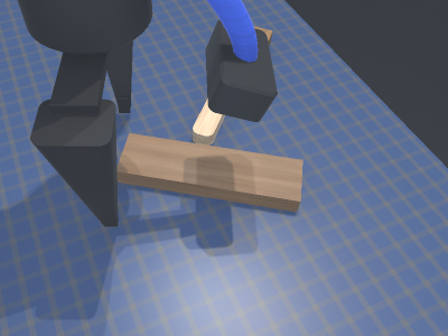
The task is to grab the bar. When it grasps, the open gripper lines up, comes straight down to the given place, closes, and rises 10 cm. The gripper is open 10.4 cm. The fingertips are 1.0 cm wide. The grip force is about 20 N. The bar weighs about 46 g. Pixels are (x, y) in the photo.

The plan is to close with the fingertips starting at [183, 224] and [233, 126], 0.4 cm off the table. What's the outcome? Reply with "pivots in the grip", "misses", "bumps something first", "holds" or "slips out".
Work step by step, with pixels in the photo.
Way in: clear.
The fingers overlap it by 1.0 cm from their tips.
Width at the pads: 4.1 cm
Once gripped, the pads press on it about 10° from head-on.
Weight: about 46 g
Center of mass: [209, 171], 0.0 cm horizontally from the middle of where it's gripped
The pads can hold that.
Answer: holds
